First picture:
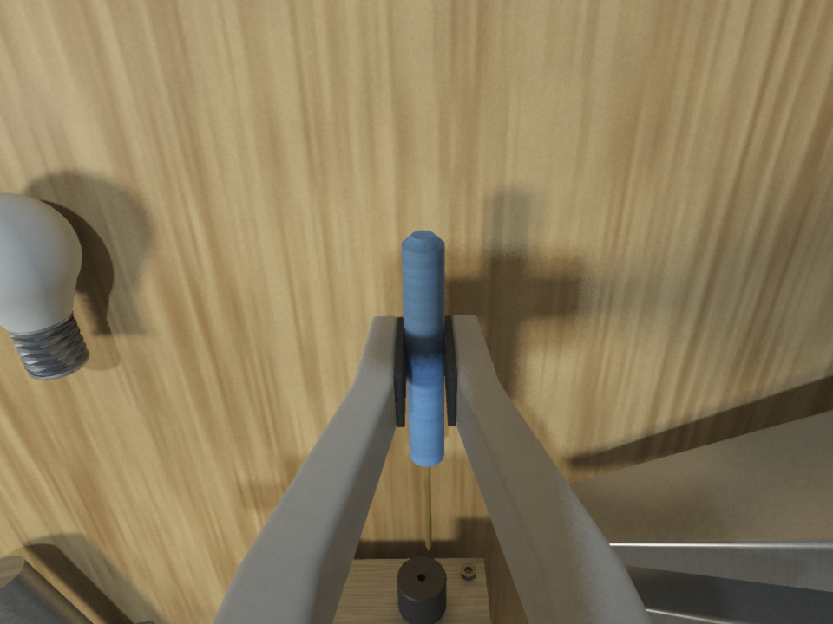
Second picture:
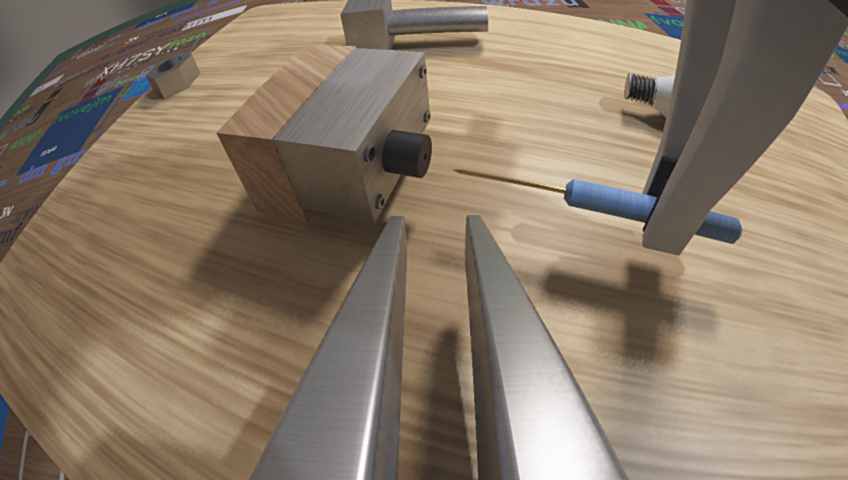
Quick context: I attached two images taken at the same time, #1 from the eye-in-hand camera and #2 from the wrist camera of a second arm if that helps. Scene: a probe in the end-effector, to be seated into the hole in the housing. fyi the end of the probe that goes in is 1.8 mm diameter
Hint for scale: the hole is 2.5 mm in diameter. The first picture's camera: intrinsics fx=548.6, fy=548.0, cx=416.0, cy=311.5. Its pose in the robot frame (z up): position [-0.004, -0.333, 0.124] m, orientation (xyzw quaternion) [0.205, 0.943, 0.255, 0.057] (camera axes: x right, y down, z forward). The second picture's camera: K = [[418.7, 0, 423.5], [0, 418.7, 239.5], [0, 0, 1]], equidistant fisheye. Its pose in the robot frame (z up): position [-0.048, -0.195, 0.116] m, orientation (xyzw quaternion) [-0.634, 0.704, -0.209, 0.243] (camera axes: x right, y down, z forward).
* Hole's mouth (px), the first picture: (421, 577)
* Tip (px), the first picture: (428, 550)
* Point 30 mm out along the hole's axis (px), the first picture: (419, 508)
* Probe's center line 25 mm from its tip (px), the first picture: (427, 491)
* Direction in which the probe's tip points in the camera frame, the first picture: [0.02, 0.86, 0.51]
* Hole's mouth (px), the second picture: (425, 156)
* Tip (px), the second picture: (452, 169)
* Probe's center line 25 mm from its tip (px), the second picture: (528, 183)
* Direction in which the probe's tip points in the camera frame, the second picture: [-0.94, -0.21, 0.26]
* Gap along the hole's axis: 10 mm
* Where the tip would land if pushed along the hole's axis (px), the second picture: (423, 164)
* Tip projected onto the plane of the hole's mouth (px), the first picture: (429, 572)

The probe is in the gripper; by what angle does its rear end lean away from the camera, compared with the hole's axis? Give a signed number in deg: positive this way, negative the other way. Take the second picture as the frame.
0

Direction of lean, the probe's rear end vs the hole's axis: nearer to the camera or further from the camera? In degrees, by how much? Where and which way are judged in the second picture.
0°

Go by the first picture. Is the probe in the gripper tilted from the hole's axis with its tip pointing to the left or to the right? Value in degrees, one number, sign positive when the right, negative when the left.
0
